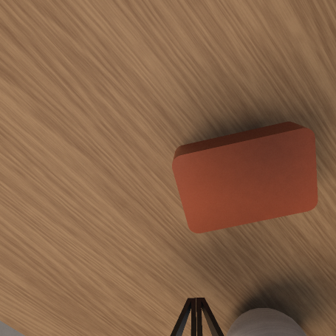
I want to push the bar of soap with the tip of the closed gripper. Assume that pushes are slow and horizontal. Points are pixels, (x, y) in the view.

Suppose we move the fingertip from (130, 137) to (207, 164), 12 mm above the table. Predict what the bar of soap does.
It slides along with almost no turn.
